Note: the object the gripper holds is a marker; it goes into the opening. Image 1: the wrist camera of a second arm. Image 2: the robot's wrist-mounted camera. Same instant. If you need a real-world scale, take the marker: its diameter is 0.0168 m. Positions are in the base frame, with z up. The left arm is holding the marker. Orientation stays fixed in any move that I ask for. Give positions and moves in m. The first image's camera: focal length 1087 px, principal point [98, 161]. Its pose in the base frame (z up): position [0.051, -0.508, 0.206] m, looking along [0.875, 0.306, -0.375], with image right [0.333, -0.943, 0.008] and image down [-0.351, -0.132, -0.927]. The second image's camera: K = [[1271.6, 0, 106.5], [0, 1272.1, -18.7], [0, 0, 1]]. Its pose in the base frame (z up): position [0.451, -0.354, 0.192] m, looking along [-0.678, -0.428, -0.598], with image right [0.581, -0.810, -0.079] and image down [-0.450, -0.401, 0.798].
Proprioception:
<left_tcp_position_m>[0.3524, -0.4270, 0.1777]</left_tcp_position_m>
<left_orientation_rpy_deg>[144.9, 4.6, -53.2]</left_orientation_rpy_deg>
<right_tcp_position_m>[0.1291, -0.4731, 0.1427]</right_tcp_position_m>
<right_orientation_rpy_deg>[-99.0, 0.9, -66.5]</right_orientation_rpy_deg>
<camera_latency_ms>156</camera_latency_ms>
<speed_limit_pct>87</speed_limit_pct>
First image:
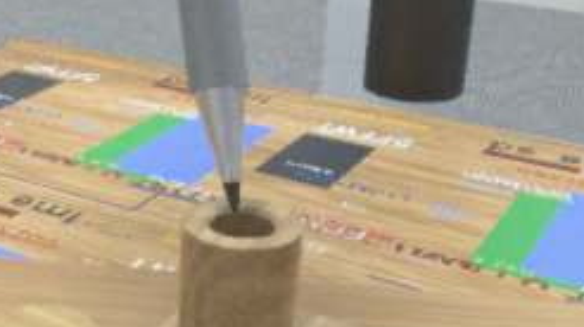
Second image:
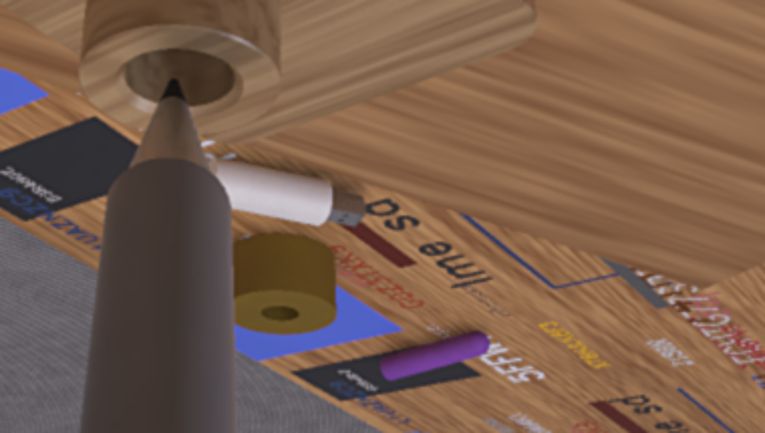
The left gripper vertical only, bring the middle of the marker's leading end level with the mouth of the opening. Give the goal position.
[0.3524, -0.4270, 0.1762]
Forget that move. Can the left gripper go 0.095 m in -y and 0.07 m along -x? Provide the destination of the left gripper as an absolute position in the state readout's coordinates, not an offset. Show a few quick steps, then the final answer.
Now at [0.3524, -0.4270, 0.1777]
Move by [-0.0700, -0.0950, 0.0000]
x: 0.3524 - 0.0700 = 0.2824
y: -0.4270 - 0.0950 = -0.5220
z: 0.1777 + 0.0000 = 0.1777
=> [0.2824, -0.5220, 0.1777]
